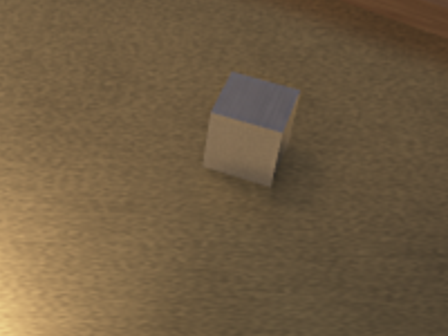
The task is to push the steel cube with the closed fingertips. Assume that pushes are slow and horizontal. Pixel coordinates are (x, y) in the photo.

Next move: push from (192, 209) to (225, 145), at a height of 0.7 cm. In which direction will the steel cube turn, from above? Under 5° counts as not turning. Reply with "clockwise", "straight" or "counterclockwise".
clockwise
